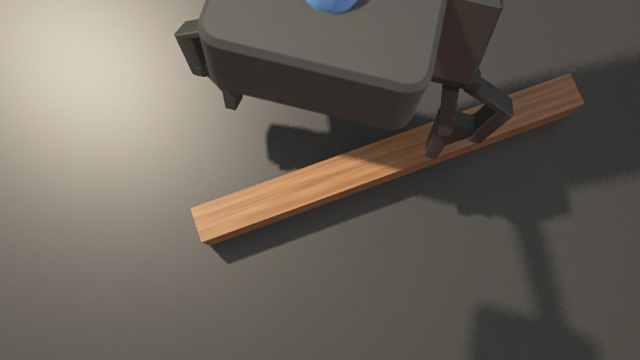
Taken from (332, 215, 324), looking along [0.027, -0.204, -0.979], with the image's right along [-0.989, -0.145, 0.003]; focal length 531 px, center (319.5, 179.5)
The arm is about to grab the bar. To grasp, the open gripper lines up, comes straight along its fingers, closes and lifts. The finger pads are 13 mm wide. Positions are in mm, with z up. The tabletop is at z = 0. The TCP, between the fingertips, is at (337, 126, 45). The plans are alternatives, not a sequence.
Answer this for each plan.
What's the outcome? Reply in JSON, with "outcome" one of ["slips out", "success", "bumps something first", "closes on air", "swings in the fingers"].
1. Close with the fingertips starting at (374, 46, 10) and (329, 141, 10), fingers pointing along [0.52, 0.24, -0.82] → {"outcome": "bumps something first"}
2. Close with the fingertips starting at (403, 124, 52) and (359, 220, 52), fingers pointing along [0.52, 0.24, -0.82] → {"outcome": "closes on air"}
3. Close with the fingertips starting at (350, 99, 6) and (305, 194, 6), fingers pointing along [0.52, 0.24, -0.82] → {"outcome": "success"}
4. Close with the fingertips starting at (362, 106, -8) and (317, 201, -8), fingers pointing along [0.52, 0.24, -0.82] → {"outcome": "bumps something first"}
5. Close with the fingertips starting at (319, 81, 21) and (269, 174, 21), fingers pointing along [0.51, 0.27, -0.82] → {"outcome": "success"}
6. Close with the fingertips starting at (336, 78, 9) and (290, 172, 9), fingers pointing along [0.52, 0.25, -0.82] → {"outcome": "success"}
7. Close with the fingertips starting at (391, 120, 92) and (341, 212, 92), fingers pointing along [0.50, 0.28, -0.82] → {"outcome": "closes on air"}
